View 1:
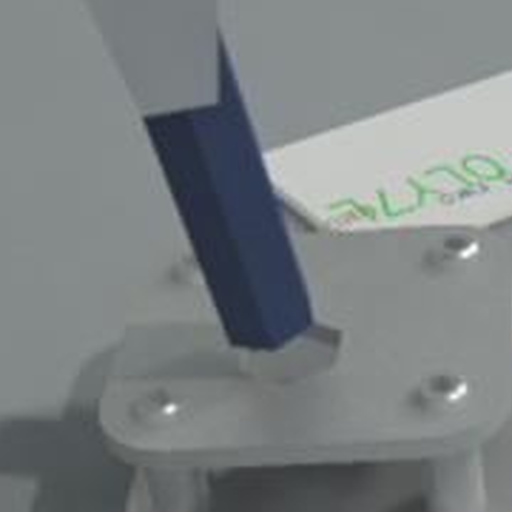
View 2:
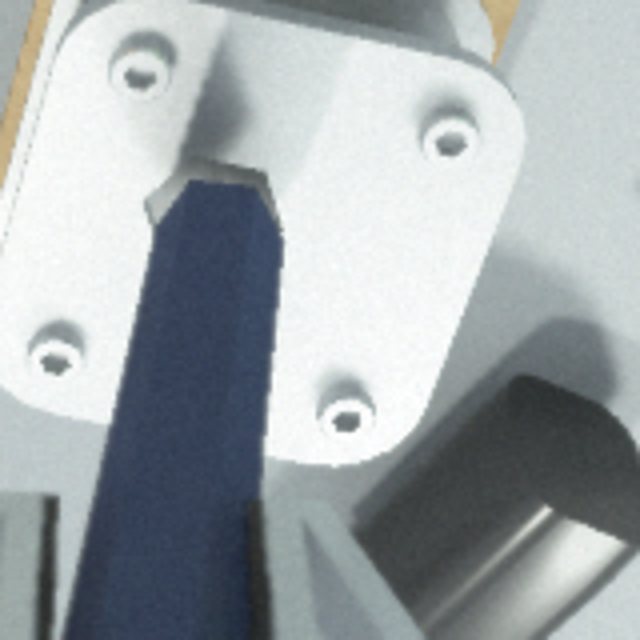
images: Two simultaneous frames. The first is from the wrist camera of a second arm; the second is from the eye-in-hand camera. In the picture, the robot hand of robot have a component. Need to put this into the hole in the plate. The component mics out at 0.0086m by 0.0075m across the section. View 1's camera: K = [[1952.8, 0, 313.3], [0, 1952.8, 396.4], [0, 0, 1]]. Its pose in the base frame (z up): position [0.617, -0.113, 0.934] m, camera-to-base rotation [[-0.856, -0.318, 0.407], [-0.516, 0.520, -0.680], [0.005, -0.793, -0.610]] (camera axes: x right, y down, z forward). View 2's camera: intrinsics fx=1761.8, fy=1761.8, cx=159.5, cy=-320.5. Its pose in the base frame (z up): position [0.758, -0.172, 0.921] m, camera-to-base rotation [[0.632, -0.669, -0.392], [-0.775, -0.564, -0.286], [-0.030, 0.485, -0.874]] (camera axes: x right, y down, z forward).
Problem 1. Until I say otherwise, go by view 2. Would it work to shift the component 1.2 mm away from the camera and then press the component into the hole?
Not yet. Swing the component's back end 6.9° right and 7.4° away from the camera, pivoting on its tip. Turn it 12.2° clockwise, as seen from its back end. Then make that move, and guide it straight in.
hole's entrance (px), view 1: (290, 350)
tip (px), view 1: (269, 318)
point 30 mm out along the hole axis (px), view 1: (231, 38)
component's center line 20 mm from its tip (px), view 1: (204, 137)
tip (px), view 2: (219, 234)
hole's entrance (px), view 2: (212, 215)
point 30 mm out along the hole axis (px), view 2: (233, 583)
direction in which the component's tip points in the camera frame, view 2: [0.12, -0.23, 0.96]
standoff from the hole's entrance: 3.5 mm
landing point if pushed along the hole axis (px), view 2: (217, 200)
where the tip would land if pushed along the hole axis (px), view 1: (275, 351)
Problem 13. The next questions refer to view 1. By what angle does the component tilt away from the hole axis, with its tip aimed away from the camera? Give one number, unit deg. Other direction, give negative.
+7.5
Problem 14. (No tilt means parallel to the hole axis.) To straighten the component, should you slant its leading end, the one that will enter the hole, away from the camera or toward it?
toward
